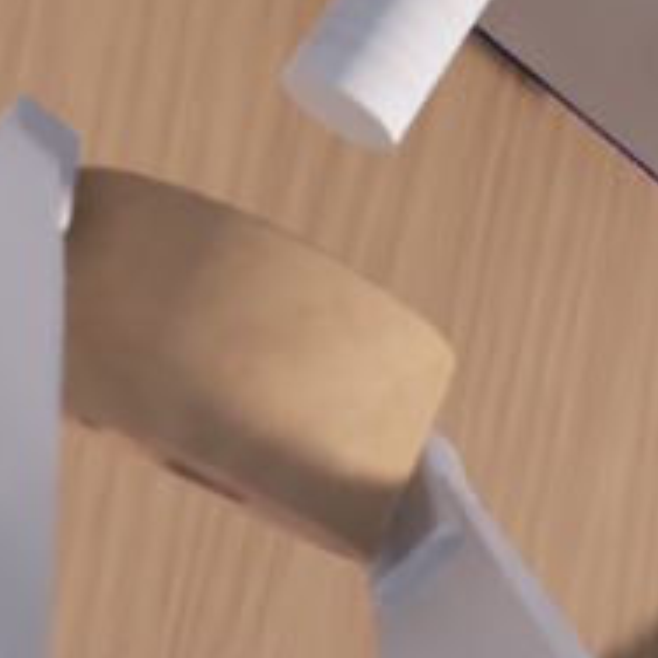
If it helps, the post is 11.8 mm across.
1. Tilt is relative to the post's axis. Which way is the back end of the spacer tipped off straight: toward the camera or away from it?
The back end is tipped toward the camera.
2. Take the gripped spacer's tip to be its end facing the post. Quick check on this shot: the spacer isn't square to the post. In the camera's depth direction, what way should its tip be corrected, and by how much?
Toward the camera, 2.3°
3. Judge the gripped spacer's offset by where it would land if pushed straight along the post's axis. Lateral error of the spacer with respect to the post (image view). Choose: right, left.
Right
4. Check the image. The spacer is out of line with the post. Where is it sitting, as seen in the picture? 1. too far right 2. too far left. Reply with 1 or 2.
1
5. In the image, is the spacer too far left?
No
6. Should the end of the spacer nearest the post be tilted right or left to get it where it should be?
right
